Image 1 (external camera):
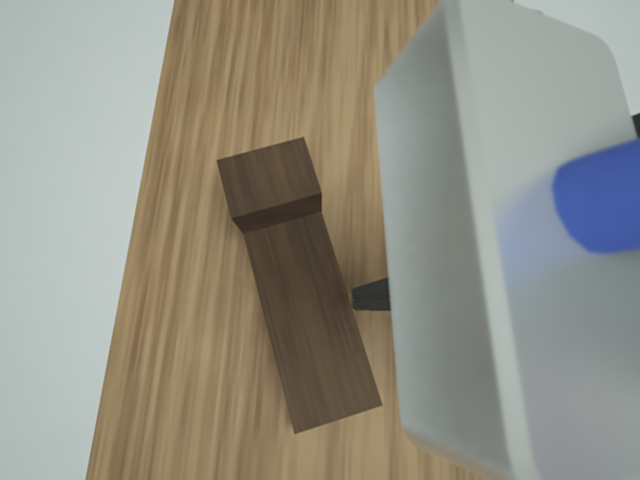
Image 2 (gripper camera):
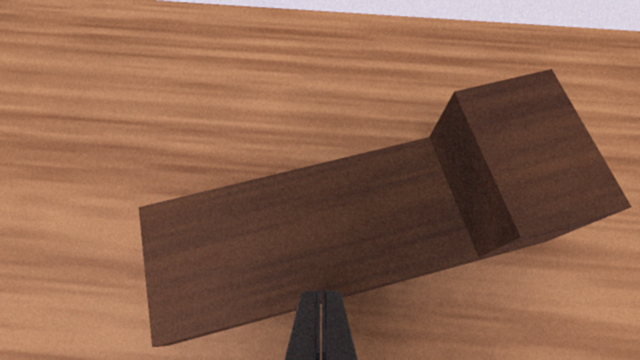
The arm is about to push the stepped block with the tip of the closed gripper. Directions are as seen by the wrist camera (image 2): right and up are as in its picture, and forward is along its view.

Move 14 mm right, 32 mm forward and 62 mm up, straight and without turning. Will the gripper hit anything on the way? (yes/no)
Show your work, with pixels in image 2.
Path of the gripper's tip: (320, 298) to (360, 97)
Height above the table: 35 mm to 29 mm
Nothing is in the way.
Answer: no
